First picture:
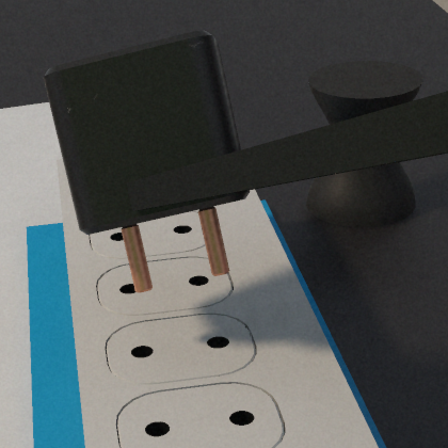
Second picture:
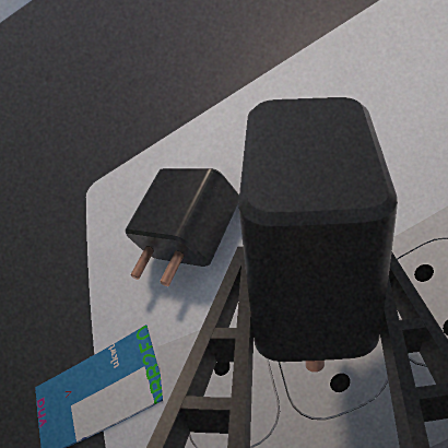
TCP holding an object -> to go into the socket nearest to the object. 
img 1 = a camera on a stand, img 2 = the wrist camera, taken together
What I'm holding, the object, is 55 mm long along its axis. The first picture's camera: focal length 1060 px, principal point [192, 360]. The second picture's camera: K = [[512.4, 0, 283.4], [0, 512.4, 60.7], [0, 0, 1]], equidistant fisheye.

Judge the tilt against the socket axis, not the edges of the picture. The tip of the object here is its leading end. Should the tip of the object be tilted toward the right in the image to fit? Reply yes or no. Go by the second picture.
yes
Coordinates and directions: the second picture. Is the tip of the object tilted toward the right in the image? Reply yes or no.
no
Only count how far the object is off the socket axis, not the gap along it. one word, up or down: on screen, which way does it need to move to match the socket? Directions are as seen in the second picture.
up
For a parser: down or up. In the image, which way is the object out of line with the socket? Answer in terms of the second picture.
down
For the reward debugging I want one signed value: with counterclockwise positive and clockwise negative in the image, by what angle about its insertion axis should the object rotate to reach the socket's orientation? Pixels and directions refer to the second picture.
11°
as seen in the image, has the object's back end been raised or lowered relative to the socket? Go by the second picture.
it's been raised.
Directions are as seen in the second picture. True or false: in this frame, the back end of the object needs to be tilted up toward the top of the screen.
False
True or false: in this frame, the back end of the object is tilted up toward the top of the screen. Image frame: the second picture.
True
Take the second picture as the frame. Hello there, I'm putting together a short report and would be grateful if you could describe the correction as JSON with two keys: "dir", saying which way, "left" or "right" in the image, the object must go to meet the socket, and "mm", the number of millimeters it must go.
{"dir": "left", "mm": 2.3}
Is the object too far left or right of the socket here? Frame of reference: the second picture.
right
